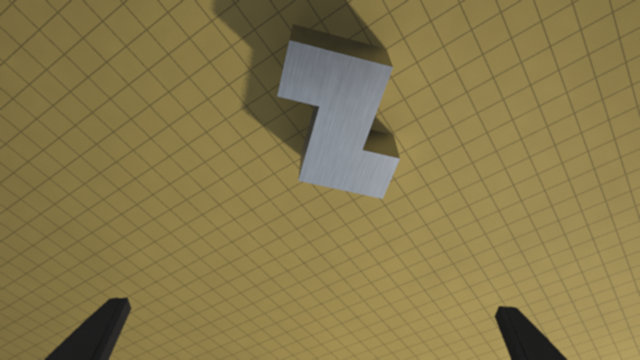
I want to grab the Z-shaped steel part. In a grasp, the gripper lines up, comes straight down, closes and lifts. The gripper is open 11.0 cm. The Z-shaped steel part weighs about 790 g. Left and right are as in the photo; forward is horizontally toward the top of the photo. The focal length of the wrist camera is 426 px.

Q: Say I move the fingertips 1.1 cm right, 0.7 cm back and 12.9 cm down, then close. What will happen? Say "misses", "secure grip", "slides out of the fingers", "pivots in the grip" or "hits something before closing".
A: secure grip

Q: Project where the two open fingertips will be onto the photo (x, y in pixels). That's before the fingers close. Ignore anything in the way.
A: [239, 120] and [436, 125]

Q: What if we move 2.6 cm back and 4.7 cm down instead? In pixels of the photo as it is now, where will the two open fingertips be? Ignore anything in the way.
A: [187, 251] and [445, 257]
